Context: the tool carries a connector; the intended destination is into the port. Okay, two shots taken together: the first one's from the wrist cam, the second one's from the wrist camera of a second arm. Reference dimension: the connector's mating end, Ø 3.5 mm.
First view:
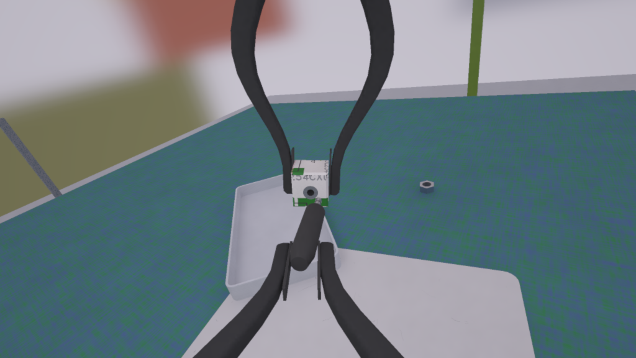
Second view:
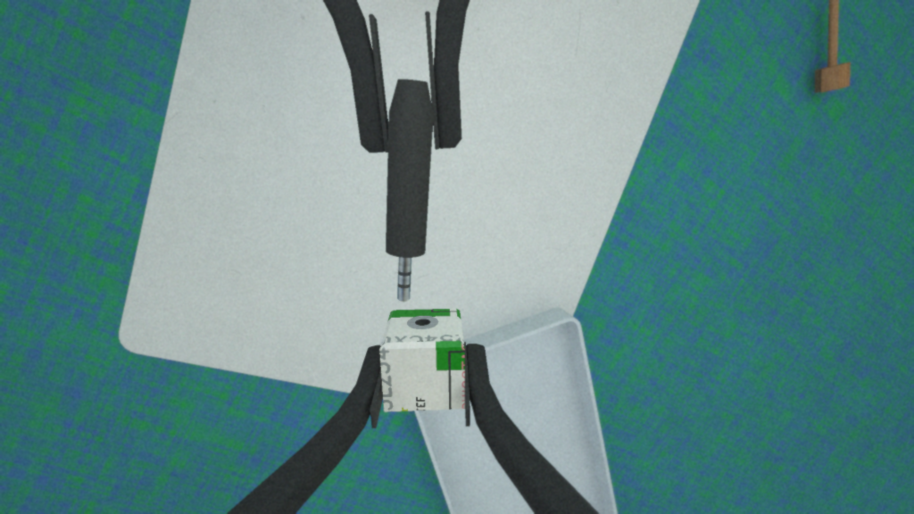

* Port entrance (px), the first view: [310, 192]
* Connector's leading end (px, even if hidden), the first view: [318, 199]
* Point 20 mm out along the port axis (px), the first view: [307, 211]
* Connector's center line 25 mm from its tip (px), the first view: [311, 223]
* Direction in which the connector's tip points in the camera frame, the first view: [0.13, -0.40, 0.91]
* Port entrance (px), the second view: [422, 322]
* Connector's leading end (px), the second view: [403, 299]
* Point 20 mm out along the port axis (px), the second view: [420, 252]
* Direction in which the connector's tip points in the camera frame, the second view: [-0.09, 0.94, 0.34]
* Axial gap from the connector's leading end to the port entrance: 6.4 mm
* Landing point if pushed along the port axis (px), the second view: [404, 321]
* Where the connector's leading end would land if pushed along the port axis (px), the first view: [319, 194]
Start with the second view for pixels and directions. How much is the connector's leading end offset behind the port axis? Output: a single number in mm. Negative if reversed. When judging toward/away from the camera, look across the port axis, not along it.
1.3
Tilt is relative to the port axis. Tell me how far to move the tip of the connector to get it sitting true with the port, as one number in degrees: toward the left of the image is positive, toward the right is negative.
-5°
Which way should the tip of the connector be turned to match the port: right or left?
Right
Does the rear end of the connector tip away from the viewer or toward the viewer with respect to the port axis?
Toward
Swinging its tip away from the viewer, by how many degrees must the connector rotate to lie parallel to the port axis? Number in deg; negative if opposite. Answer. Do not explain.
-4
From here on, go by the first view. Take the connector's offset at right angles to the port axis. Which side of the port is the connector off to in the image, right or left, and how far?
Right, 5.1 mm
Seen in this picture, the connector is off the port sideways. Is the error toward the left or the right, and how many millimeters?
Toward the right, 5.1 mm
